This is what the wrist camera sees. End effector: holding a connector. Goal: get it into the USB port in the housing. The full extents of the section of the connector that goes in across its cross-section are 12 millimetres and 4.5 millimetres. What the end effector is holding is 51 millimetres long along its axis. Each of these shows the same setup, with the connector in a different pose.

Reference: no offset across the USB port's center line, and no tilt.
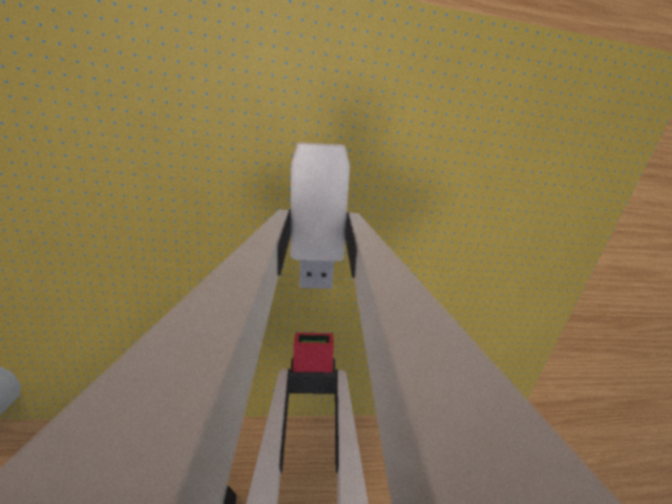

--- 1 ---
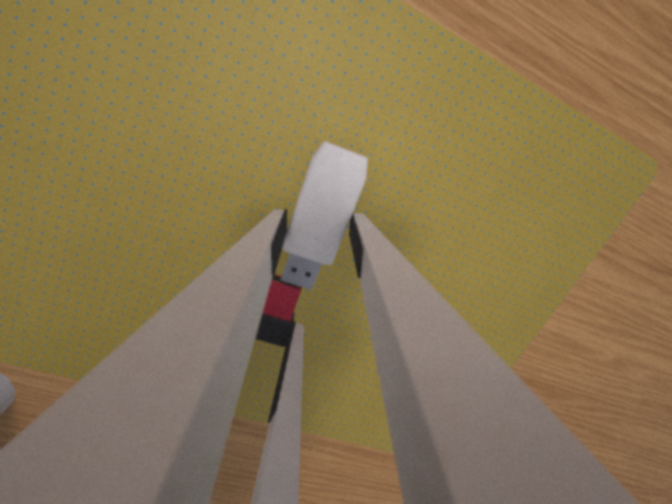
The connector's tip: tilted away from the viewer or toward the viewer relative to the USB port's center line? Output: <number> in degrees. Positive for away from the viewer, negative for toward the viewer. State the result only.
4.4
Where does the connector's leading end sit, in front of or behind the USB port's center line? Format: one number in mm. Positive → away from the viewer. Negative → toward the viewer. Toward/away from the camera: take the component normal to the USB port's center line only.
-0.5
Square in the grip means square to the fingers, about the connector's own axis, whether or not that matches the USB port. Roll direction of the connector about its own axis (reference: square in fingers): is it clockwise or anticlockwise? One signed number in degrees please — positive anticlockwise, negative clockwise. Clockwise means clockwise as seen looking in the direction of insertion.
-0.6
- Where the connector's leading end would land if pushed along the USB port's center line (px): (295, 285)
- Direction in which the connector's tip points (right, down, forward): [-0.35, 0.88, 0.33]

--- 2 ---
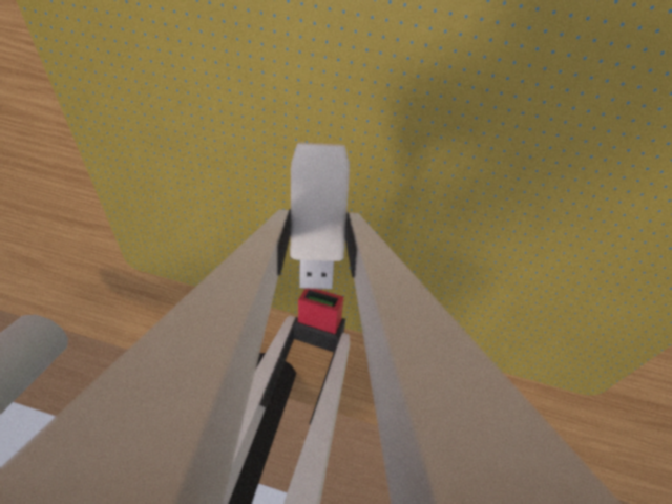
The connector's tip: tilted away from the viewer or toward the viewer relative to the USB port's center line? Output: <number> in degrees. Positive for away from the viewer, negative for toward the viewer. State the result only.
-16.8
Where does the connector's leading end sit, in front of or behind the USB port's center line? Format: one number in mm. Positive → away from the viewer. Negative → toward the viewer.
0.8
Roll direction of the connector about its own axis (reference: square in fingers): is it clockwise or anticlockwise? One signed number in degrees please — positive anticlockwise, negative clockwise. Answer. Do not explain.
0.0
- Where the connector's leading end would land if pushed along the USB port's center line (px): (315, 296)
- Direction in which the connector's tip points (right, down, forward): [-0.06, 0.92, 0.38]

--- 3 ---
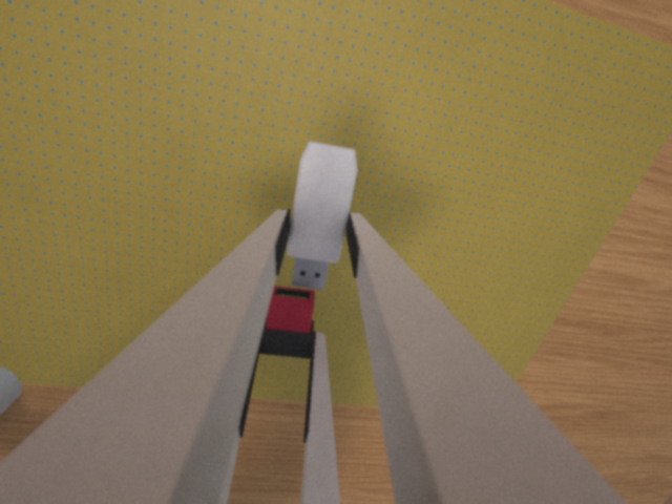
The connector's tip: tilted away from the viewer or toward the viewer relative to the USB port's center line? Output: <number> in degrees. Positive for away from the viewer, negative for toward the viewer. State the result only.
-1.3
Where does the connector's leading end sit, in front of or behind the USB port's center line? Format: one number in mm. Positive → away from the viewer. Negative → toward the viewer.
6.5
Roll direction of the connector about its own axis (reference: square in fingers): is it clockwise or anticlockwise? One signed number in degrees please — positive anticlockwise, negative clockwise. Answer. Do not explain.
0.9
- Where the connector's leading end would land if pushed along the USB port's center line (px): (307, 286)
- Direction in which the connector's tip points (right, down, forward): [-0.18, 0.92, 0.35]

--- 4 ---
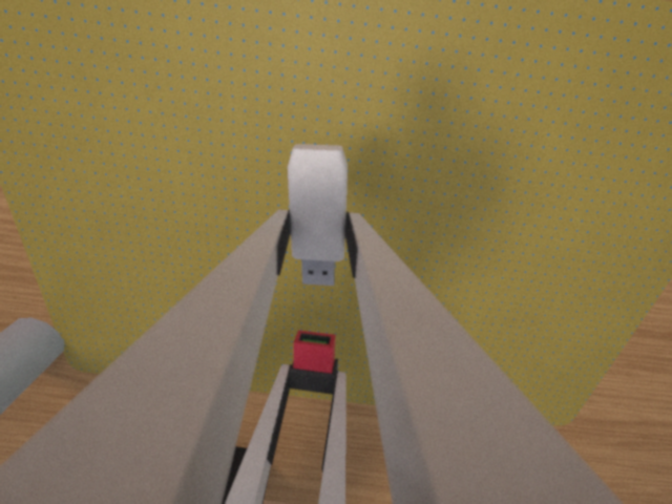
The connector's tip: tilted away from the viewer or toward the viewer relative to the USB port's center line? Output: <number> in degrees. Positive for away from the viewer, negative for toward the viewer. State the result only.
4.7
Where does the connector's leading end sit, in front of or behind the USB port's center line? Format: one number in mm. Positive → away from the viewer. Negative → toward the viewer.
4.5
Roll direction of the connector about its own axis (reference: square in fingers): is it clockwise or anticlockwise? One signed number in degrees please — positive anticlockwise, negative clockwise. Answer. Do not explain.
-5.7
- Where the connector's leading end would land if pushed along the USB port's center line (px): (317, 331)
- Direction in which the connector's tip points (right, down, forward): [-0.02, 0.86, 0.50]

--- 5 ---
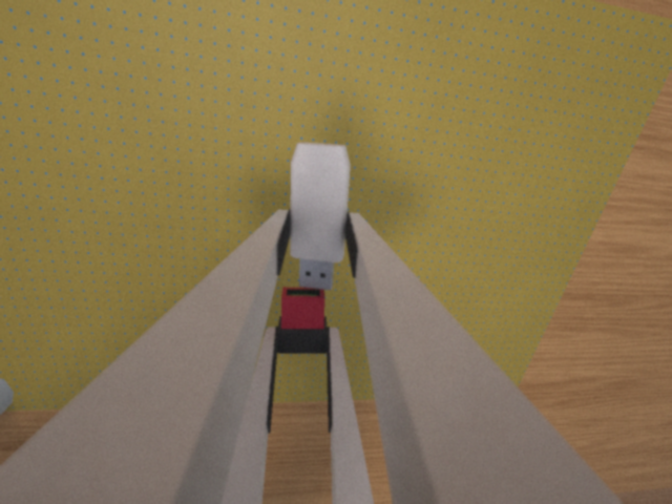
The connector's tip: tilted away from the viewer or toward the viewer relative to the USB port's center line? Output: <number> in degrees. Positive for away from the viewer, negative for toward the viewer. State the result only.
0.0
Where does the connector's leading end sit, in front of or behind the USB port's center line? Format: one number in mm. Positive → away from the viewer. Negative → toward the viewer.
2.1
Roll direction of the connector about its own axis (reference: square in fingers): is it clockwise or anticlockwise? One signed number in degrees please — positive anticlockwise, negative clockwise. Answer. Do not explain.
-10.8
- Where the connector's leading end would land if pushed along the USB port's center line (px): (316, 290)
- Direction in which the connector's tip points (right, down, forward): [-0.06, 0.92, 0.38]

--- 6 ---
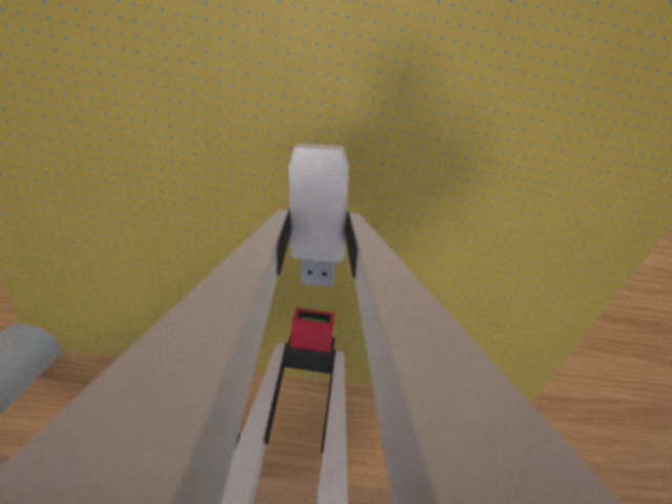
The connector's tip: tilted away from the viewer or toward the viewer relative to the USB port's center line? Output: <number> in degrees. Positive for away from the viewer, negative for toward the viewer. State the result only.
0.2
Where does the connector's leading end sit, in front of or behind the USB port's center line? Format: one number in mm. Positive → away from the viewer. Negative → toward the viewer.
5.6
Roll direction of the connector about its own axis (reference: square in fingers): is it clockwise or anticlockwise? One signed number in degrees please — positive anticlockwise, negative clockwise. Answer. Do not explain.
-8.7
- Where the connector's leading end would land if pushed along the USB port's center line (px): (315, 307)
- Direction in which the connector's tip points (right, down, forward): [-0.03, 0.88, 0.48]
